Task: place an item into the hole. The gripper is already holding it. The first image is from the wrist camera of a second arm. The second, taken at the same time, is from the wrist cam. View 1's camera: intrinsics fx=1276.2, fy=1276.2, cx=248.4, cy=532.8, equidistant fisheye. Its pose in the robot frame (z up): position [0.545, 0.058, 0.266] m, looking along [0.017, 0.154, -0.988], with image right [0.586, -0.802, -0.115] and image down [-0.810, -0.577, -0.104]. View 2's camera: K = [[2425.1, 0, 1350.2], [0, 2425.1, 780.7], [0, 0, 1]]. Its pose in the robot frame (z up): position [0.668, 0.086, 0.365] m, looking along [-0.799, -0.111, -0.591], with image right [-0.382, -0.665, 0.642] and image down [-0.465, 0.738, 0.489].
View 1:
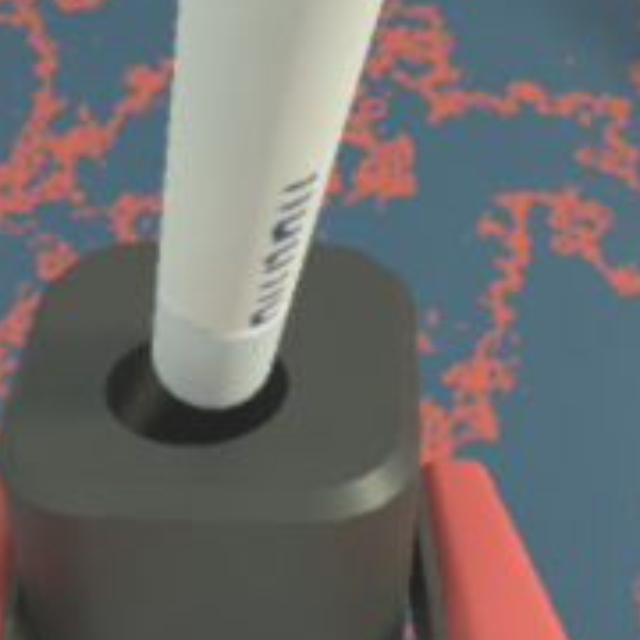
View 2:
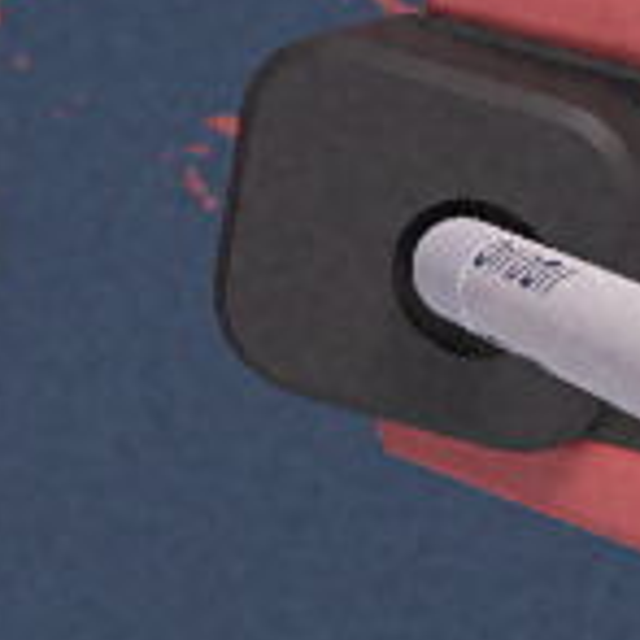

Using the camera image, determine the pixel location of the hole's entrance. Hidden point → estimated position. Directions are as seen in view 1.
(196, 384)

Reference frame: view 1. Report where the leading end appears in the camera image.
(211, 357)

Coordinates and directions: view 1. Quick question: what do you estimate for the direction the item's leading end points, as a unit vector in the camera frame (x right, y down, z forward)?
[-0.10, 0.25, 0.96]

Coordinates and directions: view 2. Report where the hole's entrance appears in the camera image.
(474, 280)

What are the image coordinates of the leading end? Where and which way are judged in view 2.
(461, 268)

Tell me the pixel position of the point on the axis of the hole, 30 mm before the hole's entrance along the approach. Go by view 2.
(375, 352)

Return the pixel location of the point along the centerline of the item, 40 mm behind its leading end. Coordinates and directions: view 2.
(633, 347)

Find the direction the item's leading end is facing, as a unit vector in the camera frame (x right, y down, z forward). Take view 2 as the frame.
[-0.58, -0.30, 0.76]

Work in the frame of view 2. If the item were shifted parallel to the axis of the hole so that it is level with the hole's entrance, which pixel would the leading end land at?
(467, 264)

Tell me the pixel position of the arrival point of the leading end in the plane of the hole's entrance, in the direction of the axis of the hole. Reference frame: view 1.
(212, 378)

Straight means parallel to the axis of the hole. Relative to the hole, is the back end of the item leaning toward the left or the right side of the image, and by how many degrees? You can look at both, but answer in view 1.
Toward the right side, 5 degrees

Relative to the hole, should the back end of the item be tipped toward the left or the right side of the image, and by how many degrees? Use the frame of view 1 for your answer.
Toward the left side, 5 degrees

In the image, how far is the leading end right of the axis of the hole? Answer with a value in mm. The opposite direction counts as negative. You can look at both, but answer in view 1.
1

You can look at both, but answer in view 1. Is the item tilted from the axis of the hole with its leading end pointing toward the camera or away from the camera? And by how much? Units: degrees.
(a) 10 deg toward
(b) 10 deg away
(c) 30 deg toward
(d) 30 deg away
d

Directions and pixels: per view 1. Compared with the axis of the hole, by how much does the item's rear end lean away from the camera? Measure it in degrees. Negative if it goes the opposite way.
-30
